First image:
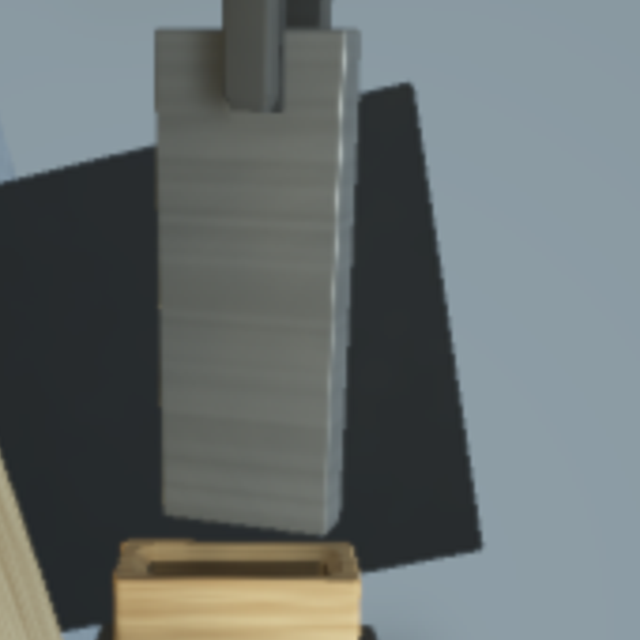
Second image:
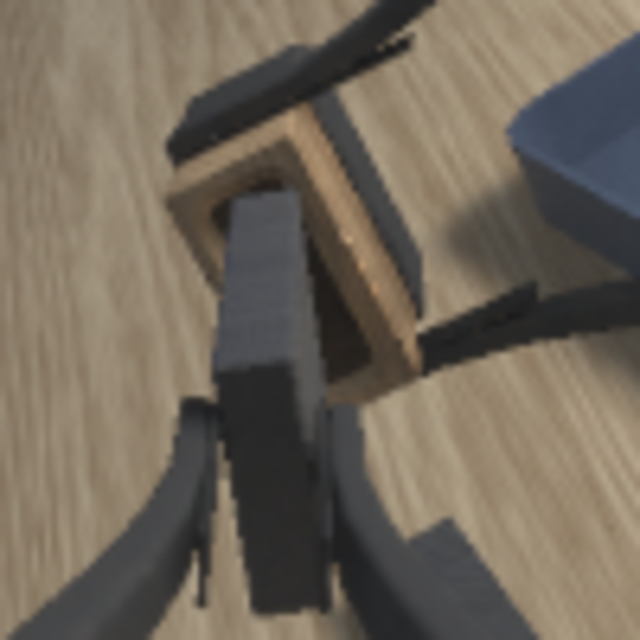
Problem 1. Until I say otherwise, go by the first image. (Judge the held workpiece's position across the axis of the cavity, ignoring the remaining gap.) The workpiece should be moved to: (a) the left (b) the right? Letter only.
a

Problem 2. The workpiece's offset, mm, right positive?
2 mm

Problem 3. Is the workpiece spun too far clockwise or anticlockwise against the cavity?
clockwise

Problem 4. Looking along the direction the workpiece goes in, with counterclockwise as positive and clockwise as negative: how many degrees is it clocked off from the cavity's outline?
-19.5°

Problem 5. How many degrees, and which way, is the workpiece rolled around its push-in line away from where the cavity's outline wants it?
19.5° clockwise.

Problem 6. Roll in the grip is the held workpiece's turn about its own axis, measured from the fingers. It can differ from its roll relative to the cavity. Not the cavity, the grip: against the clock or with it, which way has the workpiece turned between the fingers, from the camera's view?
against

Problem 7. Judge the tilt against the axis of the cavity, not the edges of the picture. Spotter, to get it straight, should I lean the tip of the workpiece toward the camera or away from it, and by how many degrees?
Toward the camera, 2.2°

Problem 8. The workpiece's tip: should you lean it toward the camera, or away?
toward

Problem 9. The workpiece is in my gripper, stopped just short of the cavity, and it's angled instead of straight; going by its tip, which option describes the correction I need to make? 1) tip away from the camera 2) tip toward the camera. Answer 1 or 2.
2
